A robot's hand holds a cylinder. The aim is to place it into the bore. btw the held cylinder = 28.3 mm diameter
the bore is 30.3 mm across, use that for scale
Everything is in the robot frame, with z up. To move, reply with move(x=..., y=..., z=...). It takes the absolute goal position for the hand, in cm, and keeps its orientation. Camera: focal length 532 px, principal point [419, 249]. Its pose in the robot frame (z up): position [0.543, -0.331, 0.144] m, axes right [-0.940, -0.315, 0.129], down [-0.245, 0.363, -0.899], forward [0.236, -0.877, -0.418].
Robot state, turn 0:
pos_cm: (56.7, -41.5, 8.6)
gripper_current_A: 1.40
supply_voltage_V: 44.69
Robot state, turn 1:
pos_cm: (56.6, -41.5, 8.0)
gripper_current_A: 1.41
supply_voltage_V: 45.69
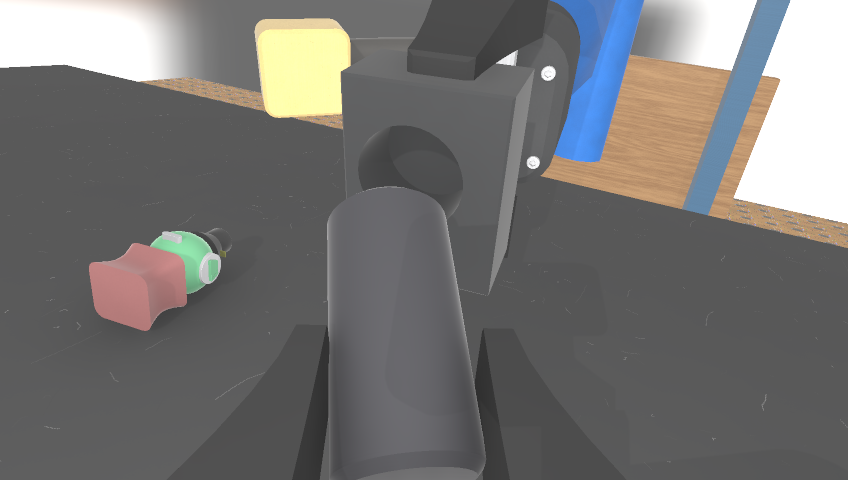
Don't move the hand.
move(x=56.6, y=-41.5, z=8.0)
